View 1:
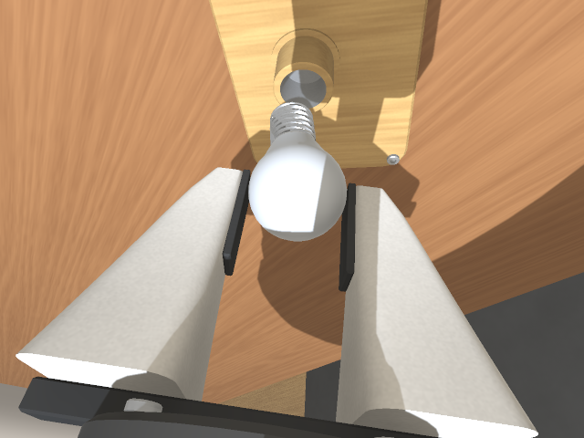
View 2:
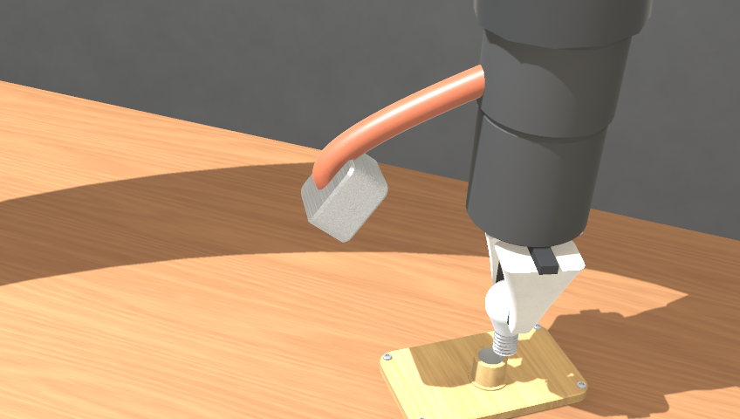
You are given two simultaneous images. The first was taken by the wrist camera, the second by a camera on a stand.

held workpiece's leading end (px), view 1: (291, 118)
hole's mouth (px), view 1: (303, 90)
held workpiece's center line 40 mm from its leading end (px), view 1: (299, 221)
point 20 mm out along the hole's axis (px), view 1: (299, 133)
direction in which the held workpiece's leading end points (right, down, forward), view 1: [-0.04, -0.81, 0.59]
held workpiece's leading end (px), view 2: (504, 349)
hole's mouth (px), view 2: (491, 355)
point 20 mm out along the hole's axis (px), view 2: (494, 328)
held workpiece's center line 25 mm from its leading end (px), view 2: (508, 311)
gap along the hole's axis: 6 mm
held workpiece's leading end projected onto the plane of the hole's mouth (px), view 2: (503, 358)
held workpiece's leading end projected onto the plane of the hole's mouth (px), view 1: (292, 105)
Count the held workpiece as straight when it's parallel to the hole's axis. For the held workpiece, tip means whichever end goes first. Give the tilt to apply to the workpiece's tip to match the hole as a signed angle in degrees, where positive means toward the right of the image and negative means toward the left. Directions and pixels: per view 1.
+7°
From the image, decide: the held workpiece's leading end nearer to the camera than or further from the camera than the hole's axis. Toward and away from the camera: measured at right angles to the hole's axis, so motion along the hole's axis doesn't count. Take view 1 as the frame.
further
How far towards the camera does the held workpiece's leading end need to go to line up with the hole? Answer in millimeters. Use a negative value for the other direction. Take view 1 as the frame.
6
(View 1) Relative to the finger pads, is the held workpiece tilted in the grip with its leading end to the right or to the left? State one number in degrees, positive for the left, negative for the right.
9
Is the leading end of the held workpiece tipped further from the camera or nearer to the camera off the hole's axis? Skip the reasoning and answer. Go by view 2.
nearer
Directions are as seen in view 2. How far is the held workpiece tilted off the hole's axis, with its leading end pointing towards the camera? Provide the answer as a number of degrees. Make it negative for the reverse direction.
7
